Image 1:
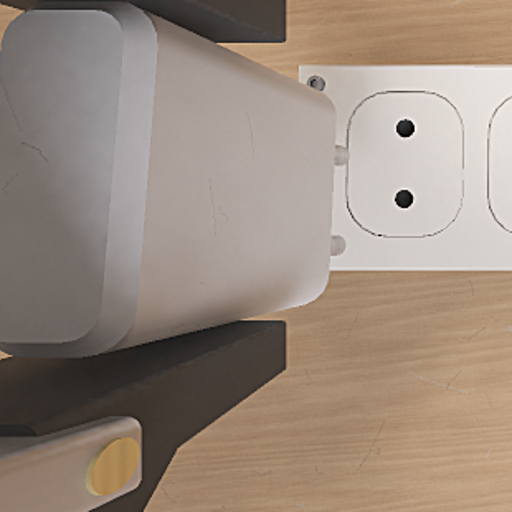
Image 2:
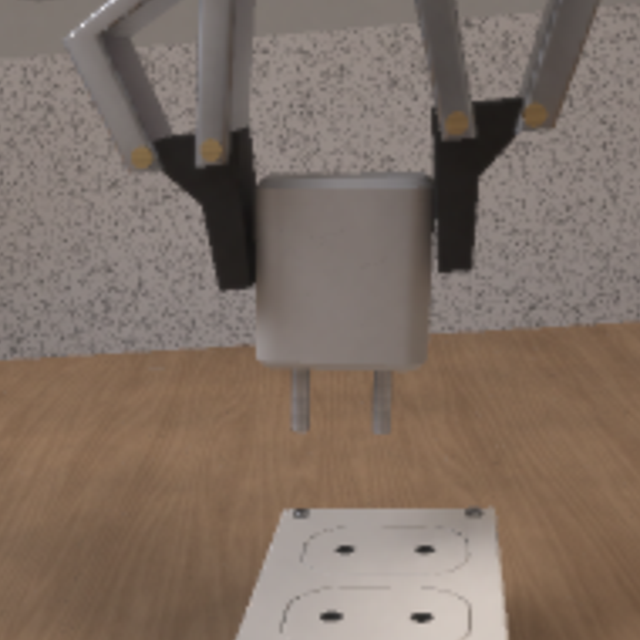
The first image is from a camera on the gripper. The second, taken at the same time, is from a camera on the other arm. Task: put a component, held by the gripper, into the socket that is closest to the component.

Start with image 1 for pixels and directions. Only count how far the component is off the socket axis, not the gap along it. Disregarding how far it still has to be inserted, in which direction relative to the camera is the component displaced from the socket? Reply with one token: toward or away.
away
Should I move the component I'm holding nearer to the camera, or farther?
I should move it nearer.
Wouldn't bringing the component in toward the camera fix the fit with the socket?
Yes
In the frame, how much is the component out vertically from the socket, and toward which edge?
10.0 mm, toward the bottom edge
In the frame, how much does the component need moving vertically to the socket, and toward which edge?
10.0 mm, toward the top edge
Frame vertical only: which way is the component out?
Toward the bottom
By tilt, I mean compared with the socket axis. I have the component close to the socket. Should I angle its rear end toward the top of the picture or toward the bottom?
Bottom
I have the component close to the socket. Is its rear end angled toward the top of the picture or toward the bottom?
Top
